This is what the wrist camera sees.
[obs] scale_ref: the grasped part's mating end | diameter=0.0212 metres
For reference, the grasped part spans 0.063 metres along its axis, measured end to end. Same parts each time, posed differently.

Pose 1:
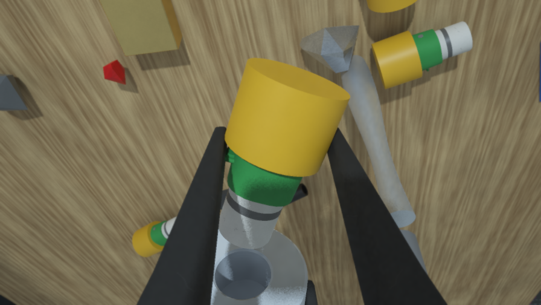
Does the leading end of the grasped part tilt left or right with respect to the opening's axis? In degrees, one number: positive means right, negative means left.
-17.8

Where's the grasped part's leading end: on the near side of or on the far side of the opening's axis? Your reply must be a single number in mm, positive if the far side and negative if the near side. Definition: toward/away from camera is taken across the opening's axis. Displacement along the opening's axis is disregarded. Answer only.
8.2

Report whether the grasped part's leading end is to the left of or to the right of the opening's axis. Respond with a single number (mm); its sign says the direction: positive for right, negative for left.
0.8

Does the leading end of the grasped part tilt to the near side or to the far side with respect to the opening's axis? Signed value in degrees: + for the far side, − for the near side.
-11.3
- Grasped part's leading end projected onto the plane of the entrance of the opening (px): (244, 255)
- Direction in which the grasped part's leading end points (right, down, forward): [-0.31, 0.87, 0.38]

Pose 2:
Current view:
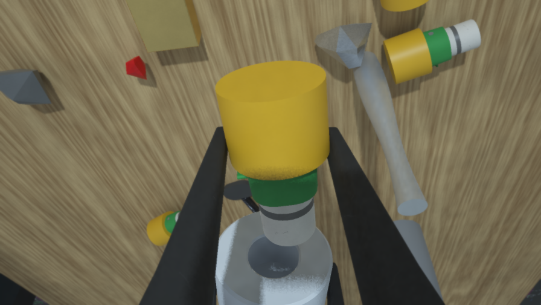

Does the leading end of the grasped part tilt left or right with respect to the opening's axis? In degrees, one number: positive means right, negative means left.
9.0

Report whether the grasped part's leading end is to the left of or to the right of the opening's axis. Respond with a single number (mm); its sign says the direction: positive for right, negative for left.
5.9

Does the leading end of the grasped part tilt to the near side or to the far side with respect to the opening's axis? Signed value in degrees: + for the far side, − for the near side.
-6.2
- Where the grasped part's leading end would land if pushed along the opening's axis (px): (287, 255)
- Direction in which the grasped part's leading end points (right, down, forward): [0.12, 0.85, 0.51]

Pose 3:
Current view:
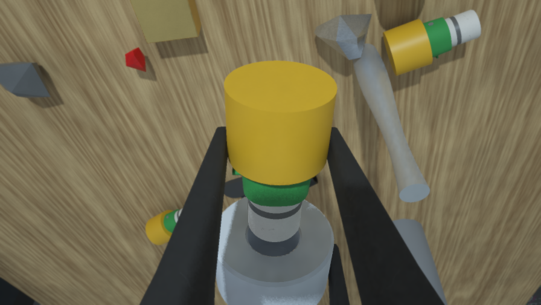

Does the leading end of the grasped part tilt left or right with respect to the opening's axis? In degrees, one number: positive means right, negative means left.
-0.2

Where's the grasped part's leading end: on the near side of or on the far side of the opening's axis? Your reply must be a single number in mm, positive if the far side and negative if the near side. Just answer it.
-0.1

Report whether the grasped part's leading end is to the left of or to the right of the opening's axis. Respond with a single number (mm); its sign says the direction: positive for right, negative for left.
0.0

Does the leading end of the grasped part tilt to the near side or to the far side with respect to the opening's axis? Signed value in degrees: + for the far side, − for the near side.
0.2
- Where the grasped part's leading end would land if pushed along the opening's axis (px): (273, 233)
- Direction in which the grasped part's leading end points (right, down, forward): [-0.03, 0.80, 0.59]

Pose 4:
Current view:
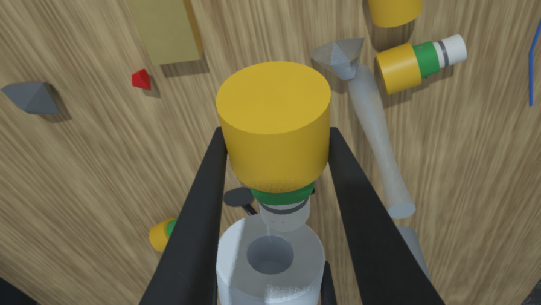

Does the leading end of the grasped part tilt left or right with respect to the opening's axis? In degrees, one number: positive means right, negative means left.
5.9

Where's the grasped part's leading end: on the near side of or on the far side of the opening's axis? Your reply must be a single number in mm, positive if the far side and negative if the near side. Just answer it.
1.0

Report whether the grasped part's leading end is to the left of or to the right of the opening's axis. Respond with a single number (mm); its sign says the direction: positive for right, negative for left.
5.6

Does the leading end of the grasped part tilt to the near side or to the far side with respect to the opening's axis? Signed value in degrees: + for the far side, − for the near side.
10.6
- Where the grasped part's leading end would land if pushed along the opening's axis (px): (282, 251)
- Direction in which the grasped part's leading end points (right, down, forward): [0.09, 0.69, 0.72]

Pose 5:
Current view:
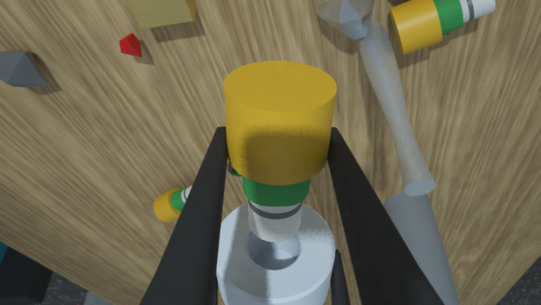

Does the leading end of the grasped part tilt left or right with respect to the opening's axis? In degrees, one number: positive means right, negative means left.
-1.8

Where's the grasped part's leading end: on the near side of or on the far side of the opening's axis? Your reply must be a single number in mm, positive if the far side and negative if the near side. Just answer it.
4.5

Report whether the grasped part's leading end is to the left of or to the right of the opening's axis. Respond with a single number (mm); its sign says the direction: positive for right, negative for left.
0.2

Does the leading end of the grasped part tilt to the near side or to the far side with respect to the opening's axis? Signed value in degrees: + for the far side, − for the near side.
-6.3
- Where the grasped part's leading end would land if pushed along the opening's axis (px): (274, 235)
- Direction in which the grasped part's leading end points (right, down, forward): [-0.02, 0.81, 0.59]

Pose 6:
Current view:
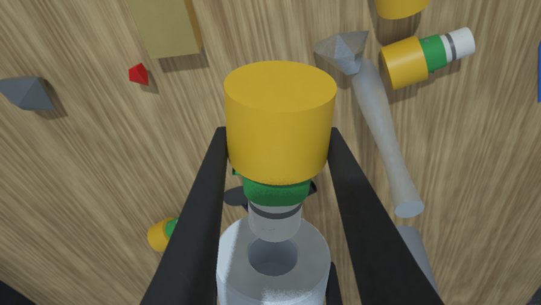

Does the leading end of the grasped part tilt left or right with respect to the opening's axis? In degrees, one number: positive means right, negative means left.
0.0

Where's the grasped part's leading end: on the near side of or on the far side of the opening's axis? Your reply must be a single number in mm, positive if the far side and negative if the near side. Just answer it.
0.0

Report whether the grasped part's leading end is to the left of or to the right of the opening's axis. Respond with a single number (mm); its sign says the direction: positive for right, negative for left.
0.0

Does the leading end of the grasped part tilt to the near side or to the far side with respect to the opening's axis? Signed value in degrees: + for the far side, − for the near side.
0.0
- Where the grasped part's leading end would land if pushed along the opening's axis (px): (273, 253)
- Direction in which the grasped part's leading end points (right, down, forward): [-0.02, 0.81, 0.59]
